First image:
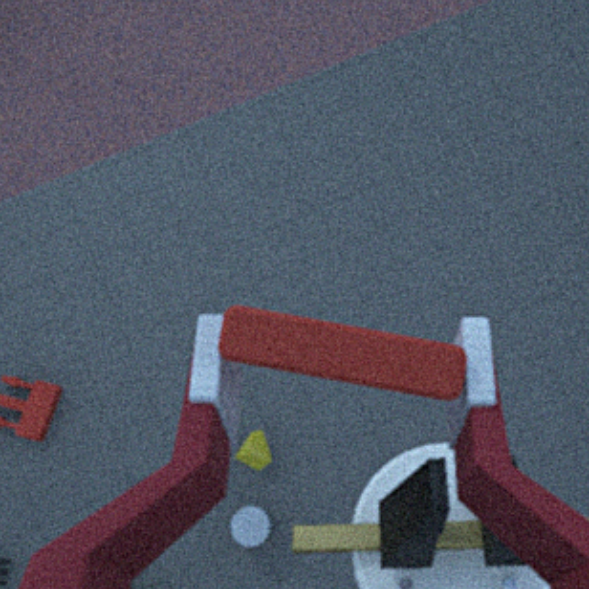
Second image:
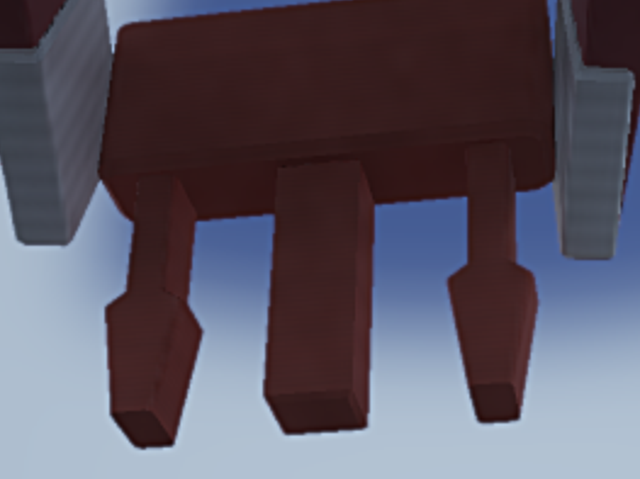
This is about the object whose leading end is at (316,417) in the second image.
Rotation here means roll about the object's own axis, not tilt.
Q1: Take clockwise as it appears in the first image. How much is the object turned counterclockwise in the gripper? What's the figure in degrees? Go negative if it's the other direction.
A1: -9.7

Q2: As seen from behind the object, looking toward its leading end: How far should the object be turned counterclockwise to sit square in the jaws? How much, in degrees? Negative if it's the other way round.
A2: 9.7

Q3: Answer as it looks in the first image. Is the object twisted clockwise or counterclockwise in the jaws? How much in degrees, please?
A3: Clockwise, 9.7°
